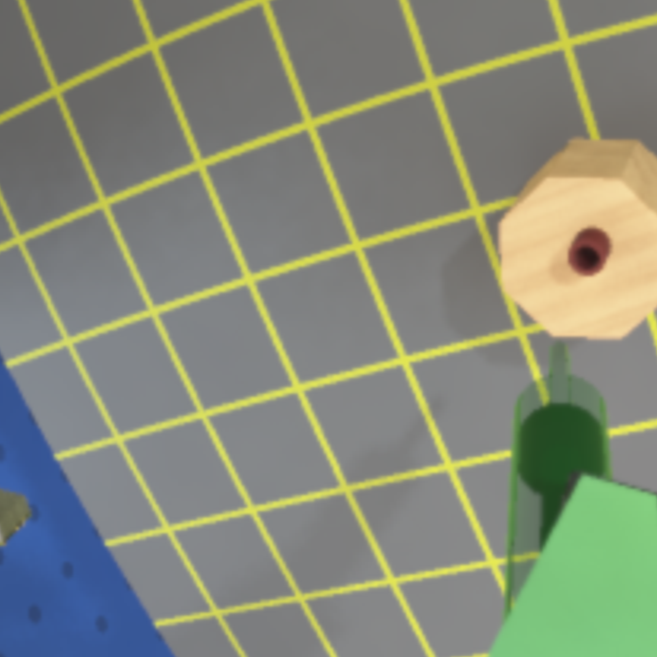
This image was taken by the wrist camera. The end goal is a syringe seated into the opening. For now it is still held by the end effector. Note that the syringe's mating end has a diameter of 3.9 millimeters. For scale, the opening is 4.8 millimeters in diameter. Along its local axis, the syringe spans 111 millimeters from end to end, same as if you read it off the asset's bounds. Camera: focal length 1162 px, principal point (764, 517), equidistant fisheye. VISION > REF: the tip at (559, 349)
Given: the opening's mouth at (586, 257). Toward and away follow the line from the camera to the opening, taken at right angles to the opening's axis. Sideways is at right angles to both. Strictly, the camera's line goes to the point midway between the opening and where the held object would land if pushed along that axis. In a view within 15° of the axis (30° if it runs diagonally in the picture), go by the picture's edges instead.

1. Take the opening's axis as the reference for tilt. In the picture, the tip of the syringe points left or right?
left
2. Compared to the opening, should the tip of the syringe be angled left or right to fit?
Right.
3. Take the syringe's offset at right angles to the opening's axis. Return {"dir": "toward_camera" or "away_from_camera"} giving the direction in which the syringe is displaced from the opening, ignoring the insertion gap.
{"dir": "away_from_camera"}
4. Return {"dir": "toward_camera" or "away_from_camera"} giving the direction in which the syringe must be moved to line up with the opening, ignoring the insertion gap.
{"dir": "toward_camera"}
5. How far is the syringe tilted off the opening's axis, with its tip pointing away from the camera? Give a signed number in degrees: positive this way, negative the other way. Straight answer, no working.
+6
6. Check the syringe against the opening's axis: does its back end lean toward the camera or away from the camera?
Toward
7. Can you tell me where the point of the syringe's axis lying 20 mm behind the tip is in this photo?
(560, 402)
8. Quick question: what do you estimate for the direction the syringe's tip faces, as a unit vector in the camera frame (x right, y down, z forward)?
[-0.16, -0.55, 0.82]
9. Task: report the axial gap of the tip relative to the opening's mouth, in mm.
18.8
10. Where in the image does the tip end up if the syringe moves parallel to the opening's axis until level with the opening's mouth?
(578, 305)
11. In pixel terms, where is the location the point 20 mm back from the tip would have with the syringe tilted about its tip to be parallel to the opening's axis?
(536, 404)
